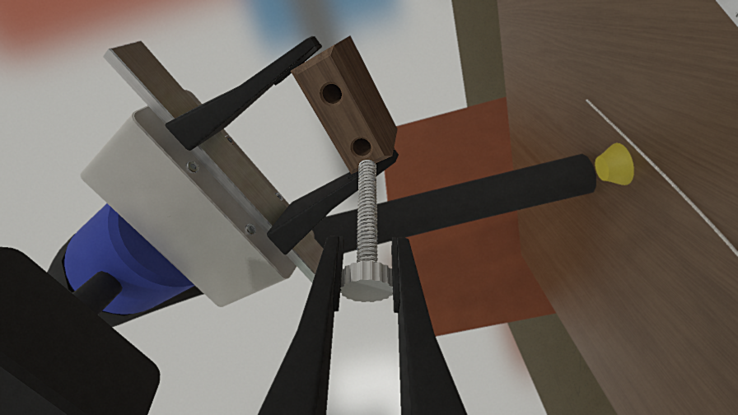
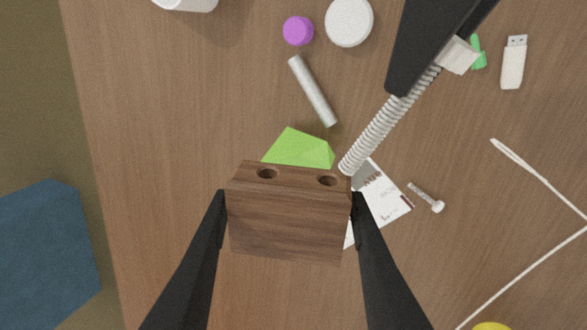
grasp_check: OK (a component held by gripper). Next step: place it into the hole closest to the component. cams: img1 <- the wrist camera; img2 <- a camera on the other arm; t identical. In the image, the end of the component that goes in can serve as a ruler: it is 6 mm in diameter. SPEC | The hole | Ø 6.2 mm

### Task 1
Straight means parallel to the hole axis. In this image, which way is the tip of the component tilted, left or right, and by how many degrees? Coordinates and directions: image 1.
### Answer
Left, 14 degrees
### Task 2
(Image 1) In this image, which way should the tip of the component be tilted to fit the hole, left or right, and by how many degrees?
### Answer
Right, 14 degrees
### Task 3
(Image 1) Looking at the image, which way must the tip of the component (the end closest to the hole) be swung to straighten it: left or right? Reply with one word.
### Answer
right
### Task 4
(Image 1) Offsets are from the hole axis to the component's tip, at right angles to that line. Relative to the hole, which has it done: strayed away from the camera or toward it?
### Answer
away
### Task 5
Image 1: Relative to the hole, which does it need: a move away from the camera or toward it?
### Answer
toward
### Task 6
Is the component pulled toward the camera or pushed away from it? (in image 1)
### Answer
pushed
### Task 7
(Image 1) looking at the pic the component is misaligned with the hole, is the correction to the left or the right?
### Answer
to the left
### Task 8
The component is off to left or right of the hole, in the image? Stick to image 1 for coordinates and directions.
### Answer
Right
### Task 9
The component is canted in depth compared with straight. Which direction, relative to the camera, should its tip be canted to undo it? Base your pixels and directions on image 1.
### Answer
Away from the camera
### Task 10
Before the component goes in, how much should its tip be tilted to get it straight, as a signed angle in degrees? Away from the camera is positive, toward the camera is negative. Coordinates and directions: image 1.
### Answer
+20°
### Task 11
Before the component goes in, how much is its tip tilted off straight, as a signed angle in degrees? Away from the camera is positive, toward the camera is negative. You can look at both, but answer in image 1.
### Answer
-20°
